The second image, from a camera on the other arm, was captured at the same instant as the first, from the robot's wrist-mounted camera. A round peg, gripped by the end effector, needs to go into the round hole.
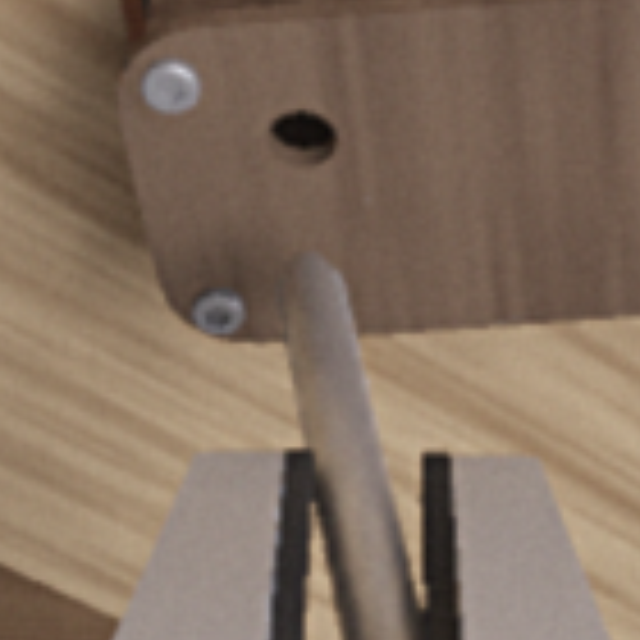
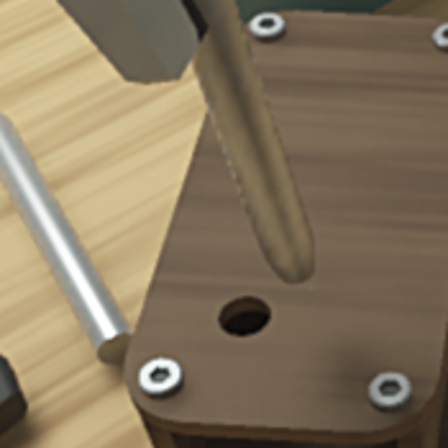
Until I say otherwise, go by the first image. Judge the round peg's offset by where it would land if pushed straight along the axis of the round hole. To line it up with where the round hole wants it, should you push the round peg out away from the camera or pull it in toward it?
Pull in

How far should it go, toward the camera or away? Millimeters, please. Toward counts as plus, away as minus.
+8 mm

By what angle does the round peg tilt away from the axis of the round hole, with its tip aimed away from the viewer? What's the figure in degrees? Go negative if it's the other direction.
11

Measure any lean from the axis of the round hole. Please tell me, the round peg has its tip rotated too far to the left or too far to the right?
Too far to the left.

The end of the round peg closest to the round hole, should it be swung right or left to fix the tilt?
It should be swung right.
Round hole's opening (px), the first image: (302, 139)
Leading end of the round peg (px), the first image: (305, 270)
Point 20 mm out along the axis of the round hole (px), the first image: (294, 279)
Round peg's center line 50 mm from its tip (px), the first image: (377, 608)
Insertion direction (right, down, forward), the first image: [-0.02, -0.69, 0.73]
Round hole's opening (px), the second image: (244, 316)
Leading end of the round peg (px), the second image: (297, 273)
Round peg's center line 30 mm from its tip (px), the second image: (217, 46)
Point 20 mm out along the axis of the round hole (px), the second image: (212, 202)
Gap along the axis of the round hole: 9 mm
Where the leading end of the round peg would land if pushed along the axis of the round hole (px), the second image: (308, 322)
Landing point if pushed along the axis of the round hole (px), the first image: (308, 207)

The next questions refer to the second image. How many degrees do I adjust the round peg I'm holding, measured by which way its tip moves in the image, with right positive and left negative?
-5°

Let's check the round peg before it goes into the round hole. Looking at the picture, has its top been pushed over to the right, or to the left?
Left
